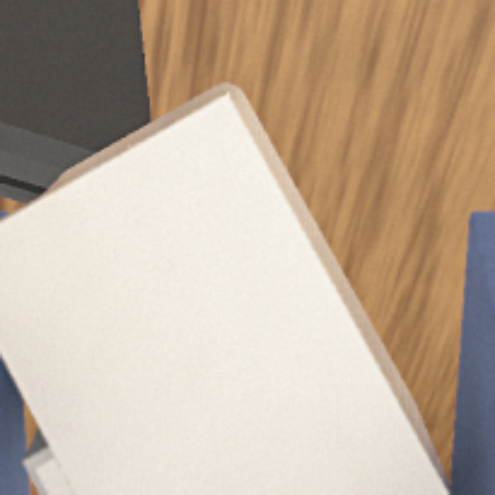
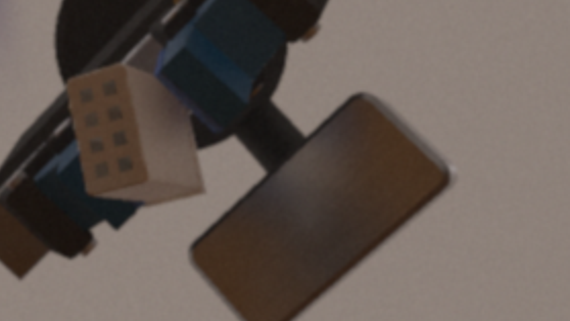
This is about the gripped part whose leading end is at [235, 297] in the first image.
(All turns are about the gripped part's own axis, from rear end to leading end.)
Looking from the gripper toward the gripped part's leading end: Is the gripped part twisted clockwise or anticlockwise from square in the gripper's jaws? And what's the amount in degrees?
anticlockwise, 29 deg
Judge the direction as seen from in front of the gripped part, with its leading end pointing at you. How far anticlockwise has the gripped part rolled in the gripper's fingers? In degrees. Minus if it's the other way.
-29
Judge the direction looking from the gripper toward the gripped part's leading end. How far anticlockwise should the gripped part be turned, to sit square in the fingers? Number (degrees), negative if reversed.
-29
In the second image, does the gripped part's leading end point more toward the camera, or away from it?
toward
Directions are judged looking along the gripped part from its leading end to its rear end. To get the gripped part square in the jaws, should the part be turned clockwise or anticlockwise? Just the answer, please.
anticlockwise
